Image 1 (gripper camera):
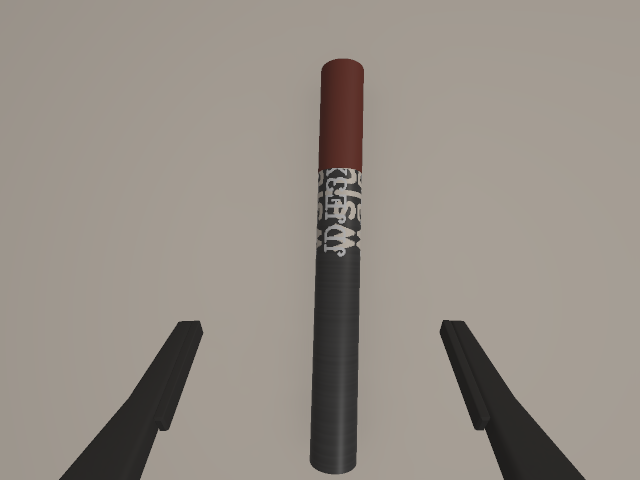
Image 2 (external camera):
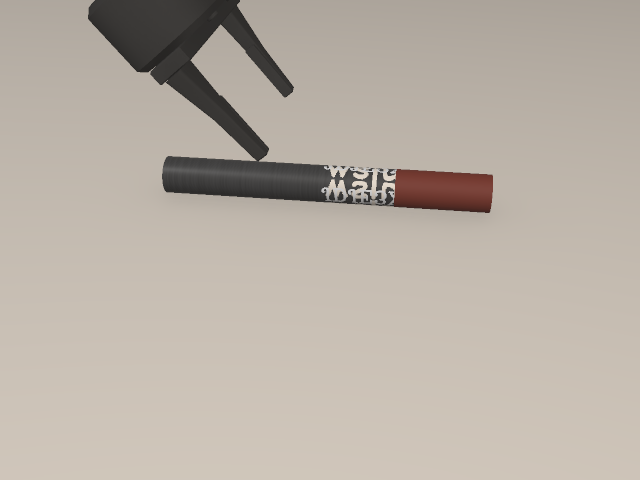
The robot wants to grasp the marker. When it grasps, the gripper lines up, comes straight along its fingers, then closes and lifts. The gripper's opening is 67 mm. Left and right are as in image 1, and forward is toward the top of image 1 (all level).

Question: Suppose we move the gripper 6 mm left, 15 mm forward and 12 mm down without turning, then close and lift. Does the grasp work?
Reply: No
